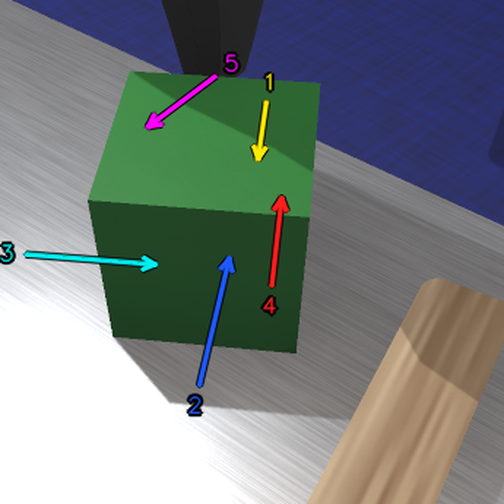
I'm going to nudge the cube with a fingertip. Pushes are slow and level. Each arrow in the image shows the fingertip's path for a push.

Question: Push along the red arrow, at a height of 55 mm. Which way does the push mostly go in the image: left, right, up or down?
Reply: up

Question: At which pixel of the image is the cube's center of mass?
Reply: (213, 213)

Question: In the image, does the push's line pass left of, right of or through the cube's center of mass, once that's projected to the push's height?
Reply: Right of it

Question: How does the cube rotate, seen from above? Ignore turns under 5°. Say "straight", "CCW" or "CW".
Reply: CCW
